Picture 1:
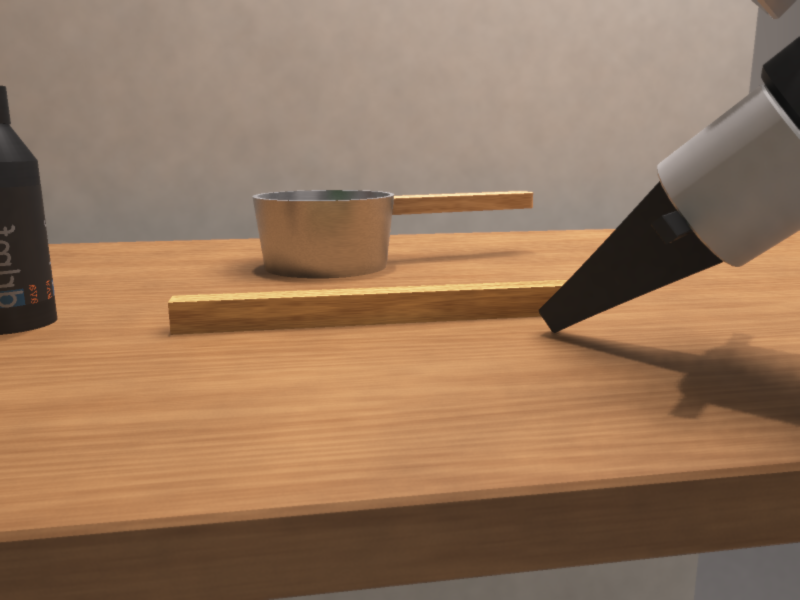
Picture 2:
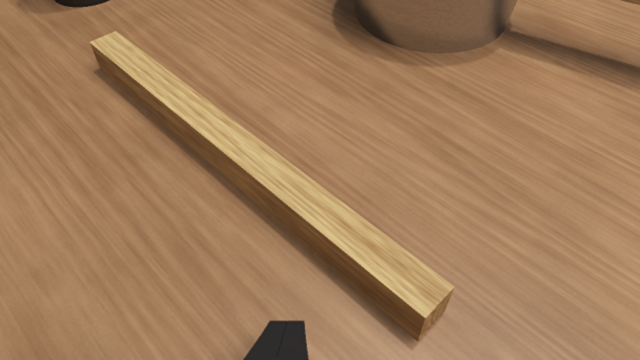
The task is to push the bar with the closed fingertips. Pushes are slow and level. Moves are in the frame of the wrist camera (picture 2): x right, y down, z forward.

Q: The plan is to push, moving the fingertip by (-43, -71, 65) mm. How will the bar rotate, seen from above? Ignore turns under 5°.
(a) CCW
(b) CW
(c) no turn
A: c

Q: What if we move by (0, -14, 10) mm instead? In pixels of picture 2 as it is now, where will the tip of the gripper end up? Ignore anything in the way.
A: (289, 292)

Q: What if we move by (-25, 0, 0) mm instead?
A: (214, 339)
